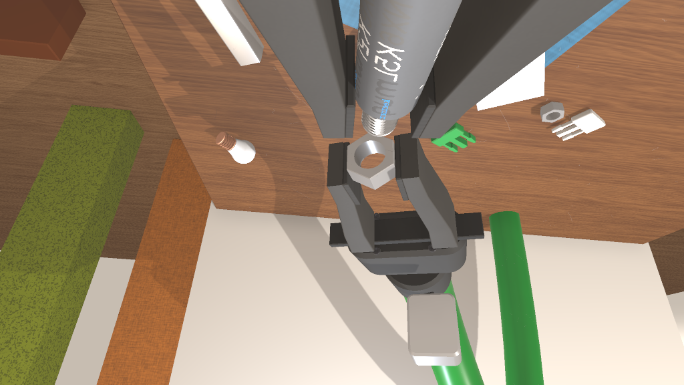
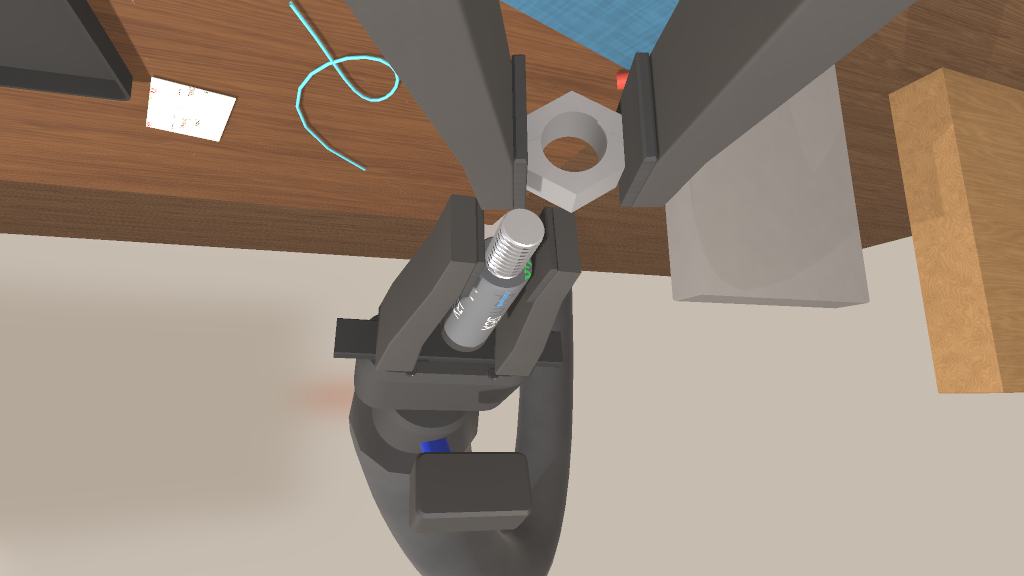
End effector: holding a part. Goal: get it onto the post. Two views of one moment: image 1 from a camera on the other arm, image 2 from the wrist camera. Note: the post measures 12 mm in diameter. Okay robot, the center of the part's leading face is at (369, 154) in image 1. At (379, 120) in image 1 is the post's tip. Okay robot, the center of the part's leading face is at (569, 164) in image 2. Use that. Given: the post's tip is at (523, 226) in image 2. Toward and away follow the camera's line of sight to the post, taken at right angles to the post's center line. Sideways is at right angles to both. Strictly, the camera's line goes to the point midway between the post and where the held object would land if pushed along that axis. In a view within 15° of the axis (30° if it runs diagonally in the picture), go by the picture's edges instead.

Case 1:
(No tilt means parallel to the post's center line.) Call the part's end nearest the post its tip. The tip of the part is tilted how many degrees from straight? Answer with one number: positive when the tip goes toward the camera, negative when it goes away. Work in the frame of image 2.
-19°

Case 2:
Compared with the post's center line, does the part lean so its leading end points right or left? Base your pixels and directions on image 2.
right

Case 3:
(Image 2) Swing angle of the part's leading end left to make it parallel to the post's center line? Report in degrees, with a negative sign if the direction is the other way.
+9

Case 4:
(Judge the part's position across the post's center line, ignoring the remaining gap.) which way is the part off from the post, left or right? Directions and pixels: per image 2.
right

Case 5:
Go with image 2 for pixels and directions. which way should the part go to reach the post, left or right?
left

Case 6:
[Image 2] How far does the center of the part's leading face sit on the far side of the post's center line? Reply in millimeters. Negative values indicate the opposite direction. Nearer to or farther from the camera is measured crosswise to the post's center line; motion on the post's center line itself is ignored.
-1
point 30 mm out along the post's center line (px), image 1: (371, 150)
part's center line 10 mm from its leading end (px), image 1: (374, 166)
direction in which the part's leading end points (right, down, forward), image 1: [-0.29, -0.41, -0.86]
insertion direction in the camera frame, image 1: [0.00, -0.22, -0.97]
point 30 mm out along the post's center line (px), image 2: (565, 154)
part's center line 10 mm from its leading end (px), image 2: (574, 141)
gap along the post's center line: 29 mm
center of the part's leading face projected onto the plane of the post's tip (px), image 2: (527, 233)
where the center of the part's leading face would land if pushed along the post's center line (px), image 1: (376, 125)
